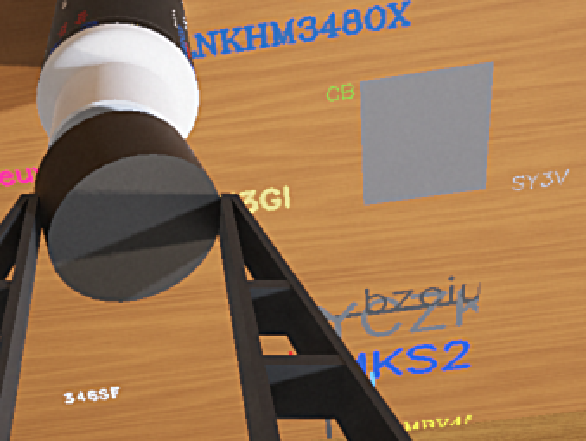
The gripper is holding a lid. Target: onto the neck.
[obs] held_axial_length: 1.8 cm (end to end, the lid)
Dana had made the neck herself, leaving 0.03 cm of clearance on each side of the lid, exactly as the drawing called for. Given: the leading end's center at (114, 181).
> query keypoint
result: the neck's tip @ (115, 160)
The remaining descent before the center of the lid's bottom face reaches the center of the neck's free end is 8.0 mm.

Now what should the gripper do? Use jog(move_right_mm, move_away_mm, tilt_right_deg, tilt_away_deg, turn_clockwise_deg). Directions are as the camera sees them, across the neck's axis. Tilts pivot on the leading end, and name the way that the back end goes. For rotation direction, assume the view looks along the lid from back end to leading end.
jog(0.0, -0.1, -15, 2, 0)
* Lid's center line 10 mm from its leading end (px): (126, 207)
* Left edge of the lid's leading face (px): (33, 191)
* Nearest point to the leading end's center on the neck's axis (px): (115, 181)
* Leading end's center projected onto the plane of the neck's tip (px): (115, 161)
